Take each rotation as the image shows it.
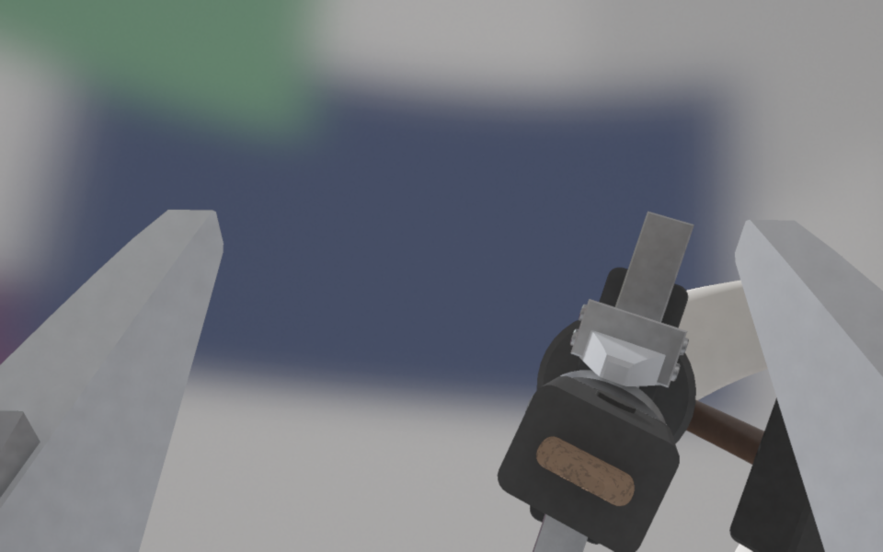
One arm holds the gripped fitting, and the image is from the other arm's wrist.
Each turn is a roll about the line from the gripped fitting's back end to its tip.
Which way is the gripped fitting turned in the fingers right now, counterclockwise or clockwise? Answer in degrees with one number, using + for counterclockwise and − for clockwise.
-6.4
